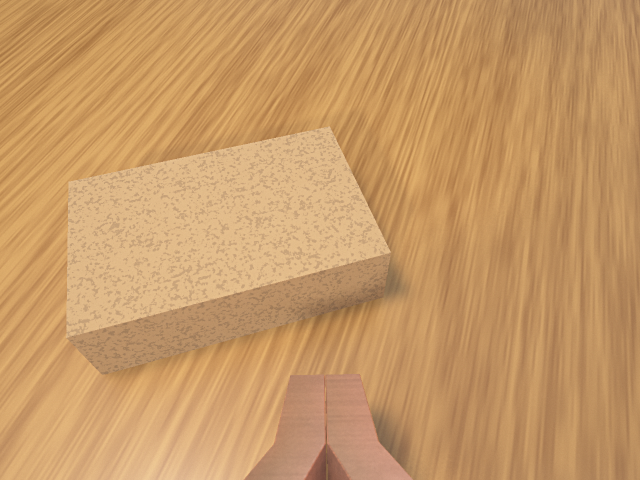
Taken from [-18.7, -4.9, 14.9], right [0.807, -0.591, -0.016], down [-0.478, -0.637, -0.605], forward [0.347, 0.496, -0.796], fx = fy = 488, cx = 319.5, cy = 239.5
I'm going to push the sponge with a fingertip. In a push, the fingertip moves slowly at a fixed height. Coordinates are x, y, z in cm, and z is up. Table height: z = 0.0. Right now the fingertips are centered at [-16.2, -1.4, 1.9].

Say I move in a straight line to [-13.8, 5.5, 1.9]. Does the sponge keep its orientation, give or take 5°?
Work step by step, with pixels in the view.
The push goes from [325, 406] to [263, 208].
In the view, it goes mostly up.
The center of mass is at [226, 239]. Projected to the push's height, it's at [223, 229].
The push's line passes right of the center of mass.
Pushing up, right of the center of mass, turns it counterclockwise.
Answer: No
